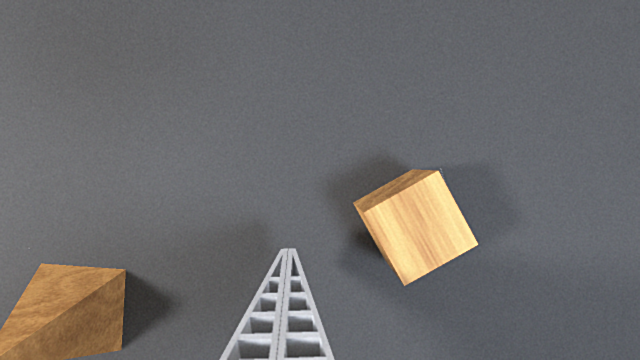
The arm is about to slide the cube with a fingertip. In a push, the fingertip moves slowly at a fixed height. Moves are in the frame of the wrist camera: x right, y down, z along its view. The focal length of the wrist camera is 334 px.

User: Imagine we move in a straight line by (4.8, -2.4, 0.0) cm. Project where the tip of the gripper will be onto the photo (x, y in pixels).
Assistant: (409, 206)

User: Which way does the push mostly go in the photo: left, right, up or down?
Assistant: right

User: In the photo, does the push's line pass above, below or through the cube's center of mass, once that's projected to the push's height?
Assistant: Above it

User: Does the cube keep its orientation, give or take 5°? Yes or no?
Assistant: No

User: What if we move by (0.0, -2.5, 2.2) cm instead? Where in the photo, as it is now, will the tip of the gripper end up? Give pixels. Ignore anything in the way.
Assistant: (293, 201)

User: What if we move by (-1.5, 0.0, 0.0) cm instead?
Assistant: (251, 266)
